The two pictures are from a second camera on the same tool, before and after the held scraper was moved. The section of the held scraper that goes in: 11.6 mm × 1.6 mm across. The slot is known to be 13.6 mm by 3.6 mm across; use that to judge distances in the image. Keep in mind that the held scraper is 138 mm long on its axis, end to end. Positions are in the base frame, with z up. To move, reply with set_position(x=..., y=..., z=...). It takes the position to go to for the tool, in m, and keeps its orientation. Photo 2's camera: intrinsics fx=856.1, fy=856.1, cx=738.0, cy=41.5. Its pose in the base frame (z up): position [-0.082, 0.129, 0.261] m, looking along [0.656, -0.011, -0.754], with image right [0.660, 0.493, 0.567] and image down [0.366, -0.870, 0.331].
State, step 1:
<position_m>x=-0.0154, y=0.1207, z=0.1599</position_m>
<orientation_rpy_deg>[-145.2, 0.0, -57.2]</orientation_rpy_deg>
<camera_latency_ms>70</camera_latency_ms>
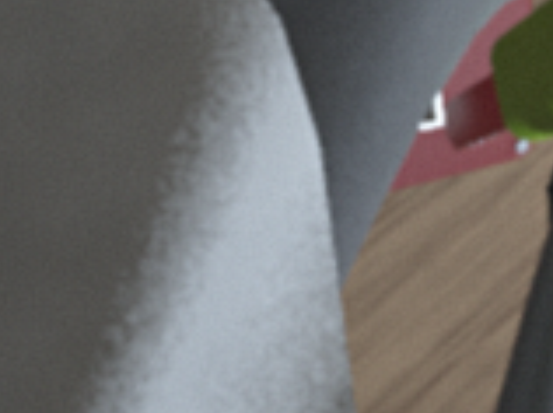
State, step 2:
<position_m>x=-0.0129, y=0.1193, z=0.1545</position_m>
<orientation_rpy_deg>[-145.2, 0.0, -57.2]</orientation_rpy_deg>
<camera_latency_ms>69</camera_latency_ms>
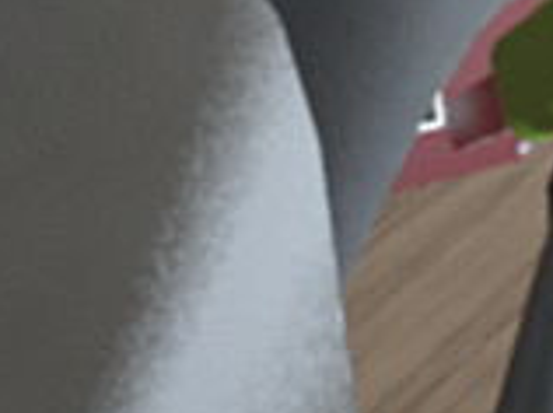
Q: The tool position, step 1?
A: x=-0.0154, y=0.1207, z=0.1599
